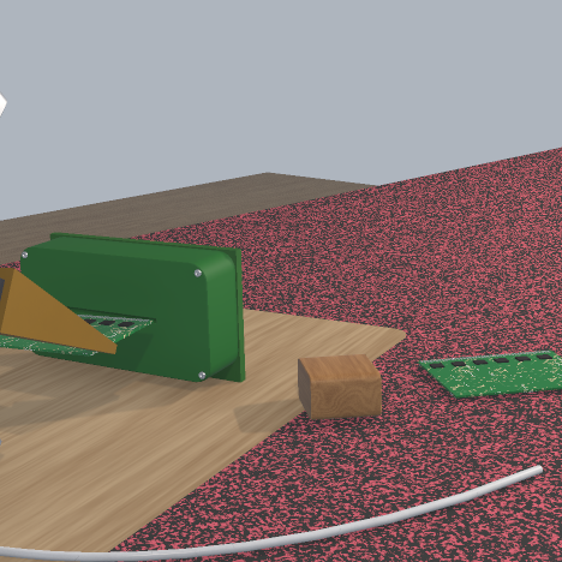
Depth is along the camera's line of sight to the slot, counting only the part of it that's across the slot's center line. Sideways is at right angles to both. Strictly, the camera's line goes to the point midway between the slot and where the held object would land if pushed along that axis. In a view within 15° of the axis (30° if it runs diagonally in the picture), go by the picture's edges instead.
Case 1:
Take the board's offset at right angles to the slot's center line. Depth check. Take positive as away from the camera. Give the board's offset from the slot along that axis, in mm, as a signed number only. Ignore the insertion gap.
-6.8
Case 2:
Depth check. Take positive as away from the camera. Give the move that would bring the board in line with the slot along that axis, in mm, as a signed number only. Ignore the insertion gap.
+6.8
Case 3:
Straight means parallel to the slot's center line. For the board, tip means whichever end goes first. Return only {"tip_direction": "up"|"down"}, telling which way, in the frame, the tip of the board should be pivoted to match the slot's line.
{"tip_direction": "down"}
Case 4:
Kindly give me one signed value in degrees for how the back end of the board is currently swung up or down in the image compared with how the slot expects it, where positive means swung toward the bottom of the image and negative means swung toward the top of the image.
+2°
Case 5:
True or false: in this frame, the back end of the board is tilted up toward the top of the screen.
False
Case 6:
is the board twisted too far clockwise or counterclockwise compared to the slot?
counterclockwise
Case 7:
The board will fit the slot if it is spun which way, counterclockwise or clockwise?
clockwise
